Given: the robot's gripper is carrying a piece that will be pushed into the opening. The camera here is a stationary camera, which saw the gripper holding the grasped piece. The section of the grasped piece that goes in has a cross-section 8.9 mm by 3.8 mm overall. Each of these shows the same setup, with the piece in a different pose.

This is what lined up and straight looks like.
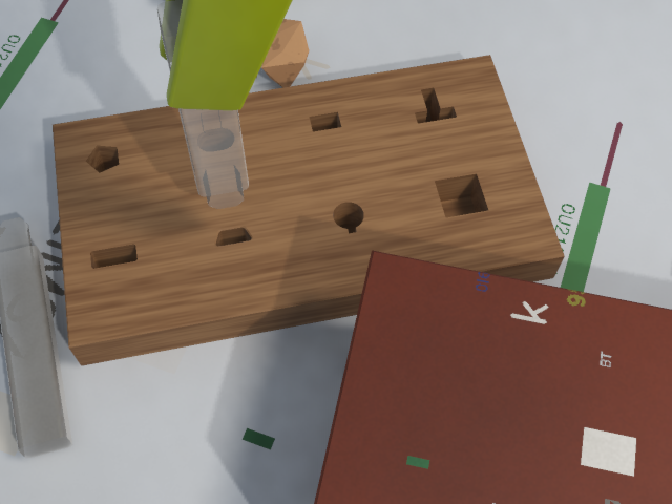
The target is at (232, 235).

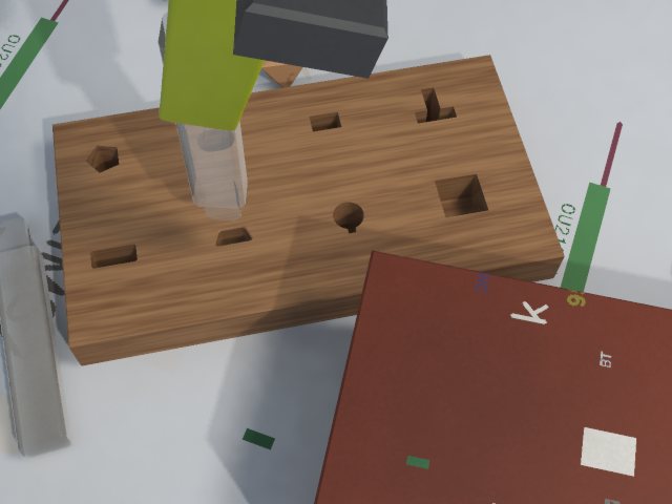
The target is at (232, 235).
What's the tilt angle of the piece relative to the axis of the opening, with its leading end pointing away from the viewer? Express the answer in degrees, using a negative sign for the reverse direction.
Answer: 1

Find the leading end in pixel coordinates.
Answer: (224, 216)

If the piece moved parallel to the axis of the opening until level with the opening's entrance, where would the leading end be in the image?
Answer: (231, 250)

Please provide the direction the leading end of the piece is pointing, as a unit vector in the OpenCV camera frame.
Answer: [-0.02, 0.46, 0.89]

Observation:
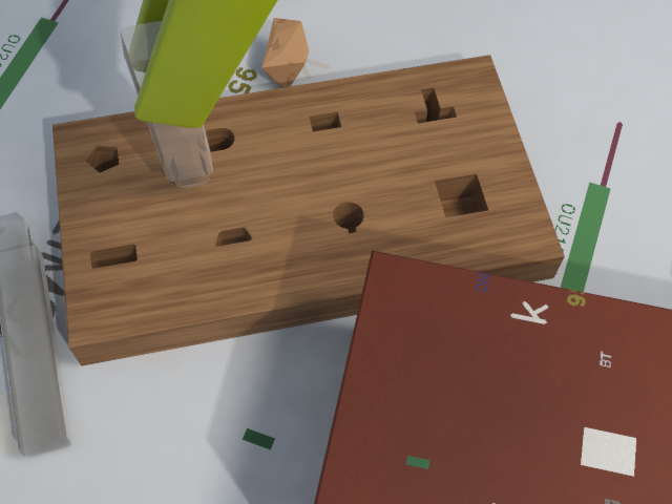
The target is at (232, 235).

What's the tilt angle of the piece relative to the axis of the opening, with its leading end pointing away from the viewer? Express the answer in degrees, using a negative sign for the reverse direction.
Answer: 7

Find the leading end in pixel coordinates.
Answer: (194, 183)

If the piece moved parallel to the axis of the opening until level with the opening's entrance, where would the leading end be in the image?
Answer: (194, 186)

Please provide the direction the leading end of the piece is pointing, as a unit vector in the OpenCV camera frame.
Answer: [-0.01, 0.35, 0.94]

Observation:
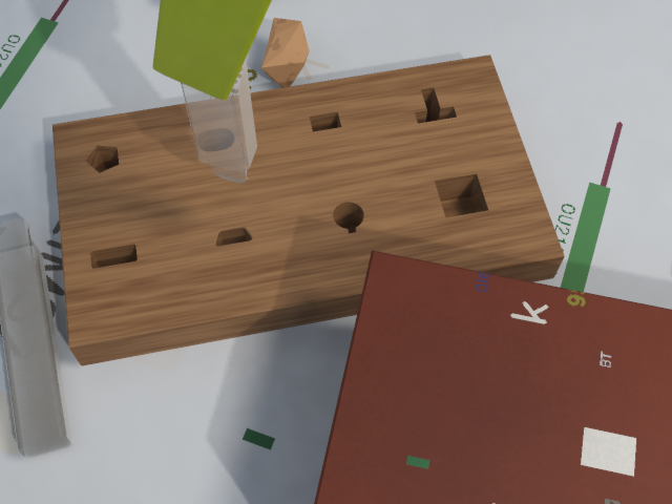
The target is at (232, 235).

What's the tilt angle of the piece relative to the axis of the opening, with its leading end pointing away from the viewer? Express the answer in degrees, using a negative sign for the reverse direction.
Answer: 3

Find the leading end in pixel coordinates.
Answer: (232, 177)

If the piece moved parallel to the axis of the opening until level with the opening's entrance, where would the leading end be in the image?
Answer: (241, 229)

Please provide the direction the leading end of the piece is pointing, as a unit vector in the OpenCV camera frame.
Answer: [-0.01, 0.41, 0.91]

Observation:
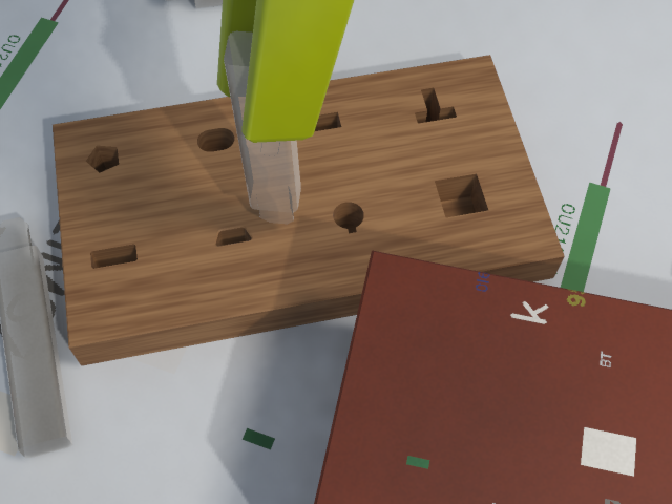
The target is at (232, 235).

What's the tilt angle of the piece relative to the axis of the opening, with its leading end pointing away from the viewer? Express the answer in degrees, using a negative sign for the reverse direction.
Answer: 0

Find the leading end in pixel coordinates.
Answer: (278, 219)

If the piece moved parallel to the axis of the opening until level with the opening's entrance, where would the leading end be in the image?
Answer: (279, 228)

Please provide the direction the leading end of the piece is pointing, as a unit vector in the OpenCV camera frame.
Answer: [0.02, 0.46, 0.89]

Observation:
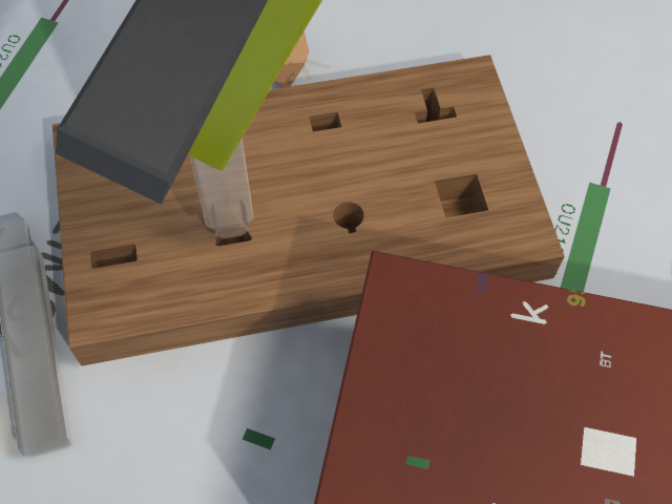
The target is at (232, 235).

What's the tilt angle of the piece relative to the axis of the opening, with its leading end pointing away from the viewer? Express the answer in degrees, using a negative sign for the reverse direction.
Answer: 0

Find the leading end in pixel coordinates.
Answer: (232, 233)

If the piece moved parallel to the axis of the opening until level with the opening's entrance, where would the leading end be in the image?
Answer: (232, 235)

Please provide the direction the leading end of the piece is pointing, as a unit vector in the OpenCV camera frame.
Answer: [-0.01, 0.46, 0.89]

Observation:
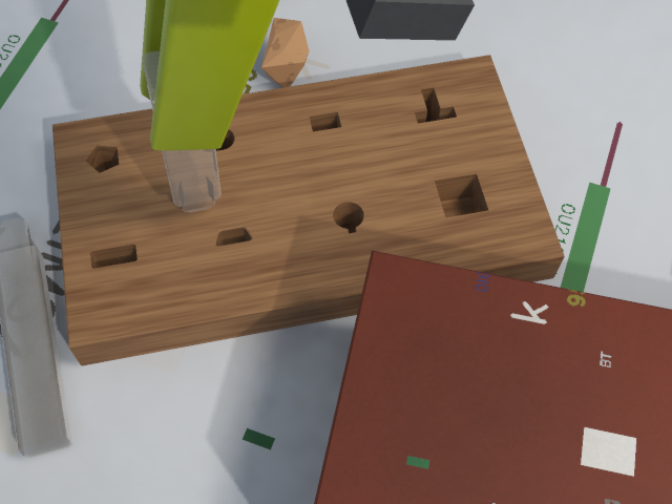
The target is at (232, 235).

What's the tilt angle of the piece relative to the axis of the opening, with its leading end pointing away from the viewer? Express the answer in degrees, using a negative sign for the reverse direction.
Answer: 7

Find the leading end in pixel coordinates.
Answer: (198, 207)

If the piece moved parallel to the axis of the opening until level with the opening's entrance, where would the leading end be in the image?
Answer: (199, 211)

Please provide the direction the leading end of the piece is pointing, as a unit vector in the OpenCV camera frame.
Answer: [-0.06, 0.36, 0.93]

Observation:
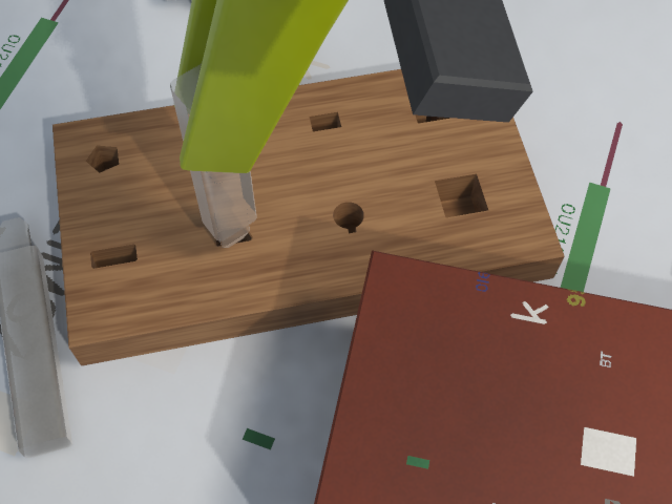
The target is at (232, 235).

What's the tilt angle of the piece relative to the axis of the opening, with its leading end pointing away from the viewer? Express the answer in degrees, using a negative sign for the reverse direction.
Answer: 1

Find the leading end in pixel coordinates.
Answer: (233, 240)

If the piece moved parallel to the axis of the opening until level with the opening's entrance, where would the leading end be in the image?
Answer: (233, 241)

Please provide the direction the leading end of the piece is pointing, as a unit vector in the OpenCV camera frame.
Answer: [-0.01, 0.45, 0.90]
